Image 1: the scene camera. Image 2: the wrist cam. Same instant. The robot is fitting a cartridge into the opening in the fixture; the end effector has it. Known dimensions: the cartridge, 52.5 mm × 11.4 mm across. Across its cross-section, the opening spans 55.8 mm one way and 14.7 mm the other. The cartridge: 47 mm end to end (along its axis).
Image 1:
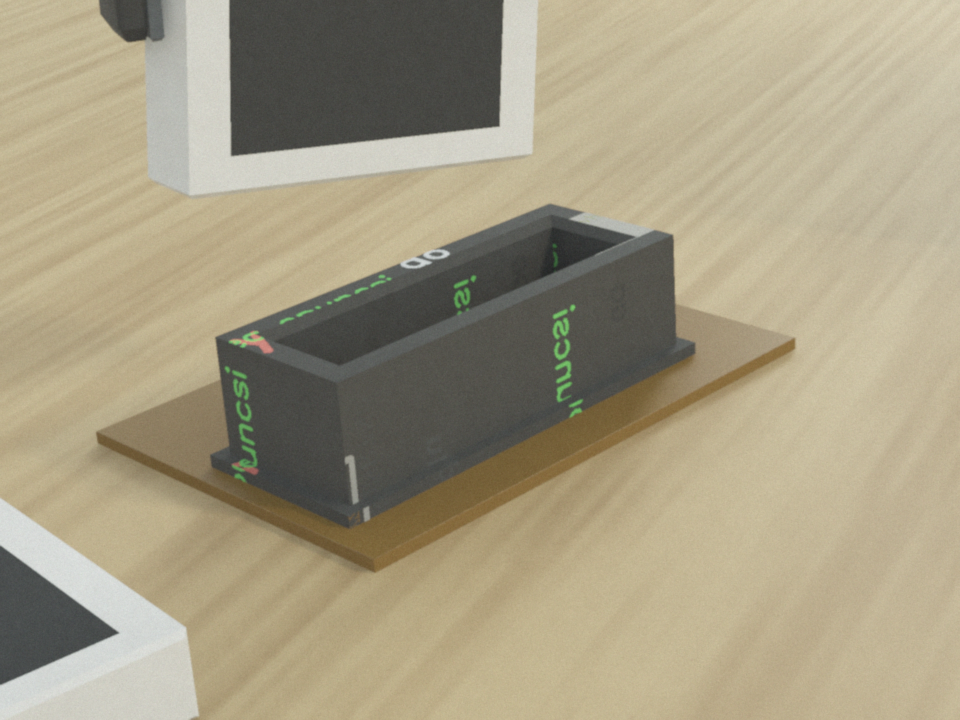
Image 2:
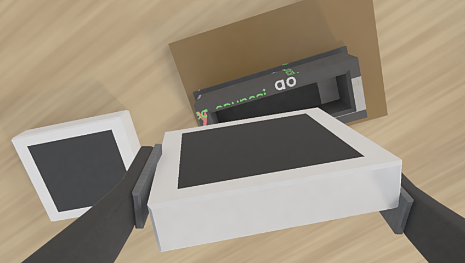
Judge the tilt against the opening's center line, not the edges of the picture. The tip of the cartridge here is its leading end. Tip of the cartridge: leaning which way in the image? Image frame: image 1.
Left

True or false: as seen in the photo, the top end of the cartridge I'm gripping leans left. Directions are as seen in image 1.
False

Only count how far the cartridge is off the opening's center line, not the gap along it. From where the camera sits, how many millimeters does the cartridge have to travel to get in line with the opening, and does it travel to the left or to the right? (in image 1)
13.2 mm, to the right

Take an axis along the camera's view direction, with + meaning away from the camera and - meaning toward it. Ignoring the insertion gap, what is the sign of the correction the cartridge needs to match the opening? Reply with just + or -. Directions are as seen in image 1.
+

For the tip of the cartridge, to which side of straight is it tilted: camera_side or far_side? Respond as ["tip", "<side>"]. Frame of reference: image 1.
["tip", "camera_side"]
